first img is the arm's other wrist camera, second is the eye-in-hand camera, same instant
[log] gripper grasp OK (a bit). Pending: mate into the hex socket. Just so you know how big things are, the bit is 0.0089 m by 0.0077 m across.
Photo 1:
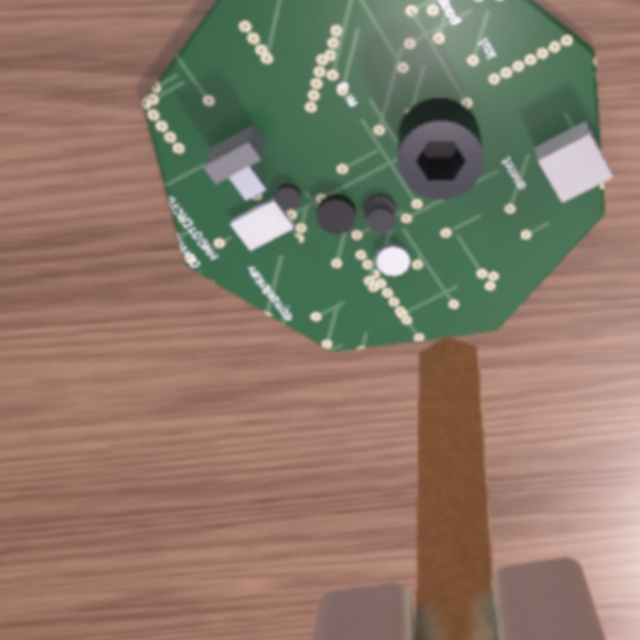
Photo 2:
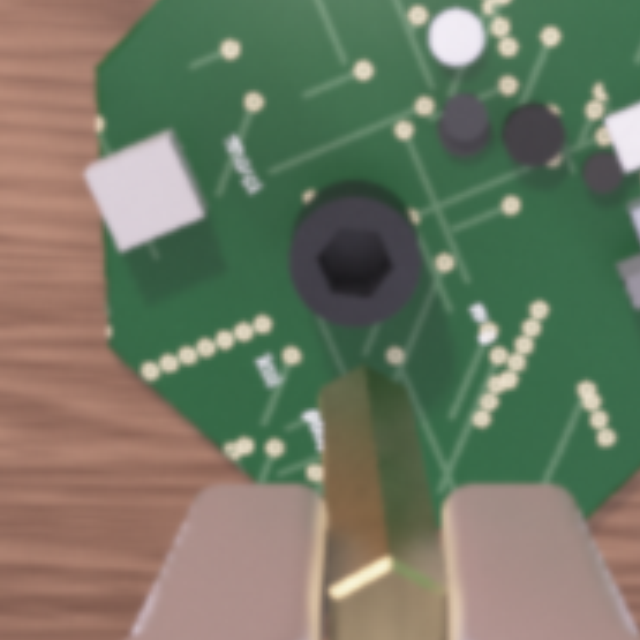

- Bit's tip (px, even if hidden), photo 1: (449, 360)
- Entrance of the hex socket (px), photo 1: (440, 161)
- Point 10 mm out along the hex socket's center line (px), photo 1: (442, 184)
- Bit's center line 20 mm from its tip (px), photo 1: (452, 463)
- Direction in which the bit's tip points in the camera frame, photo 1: [-0.09, -0.50, 0.86]
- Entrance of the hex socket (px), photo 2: (355, 262)
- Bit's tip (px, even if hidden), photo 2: (364, 411)
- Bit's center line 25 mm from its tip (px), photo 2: (373, 489)
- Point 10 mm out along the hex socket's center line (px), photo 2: (355, 281)
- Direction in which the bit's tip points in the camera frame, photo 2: [-0.04, -0.26, 0.96]
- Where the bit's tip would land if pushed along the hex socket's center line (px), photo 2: (360, 260)
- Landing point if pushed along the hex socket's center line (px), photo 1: (437, 163)

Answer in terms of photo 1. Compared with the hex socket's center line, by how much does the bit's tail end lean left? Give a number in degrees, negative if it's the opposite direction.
+1

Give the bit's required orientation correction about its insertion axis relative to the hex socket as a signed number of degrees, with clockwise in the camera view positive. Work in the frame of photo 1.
-23°

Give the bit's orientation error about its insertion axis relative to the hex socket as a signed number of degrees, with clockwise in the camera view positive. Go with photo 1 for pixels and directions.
23°

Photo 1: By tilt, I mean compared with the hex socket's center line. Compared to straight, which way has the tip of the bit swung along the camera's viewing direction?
Toward the camera

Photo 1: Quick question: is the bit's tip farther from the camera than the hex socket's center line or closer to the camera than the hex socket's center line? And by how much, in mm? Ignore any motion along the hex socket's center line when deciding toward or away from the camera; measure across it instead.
0.4 mm farther

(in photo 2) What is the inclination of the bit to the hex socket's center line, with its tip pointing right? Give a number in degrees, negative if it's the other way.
-1
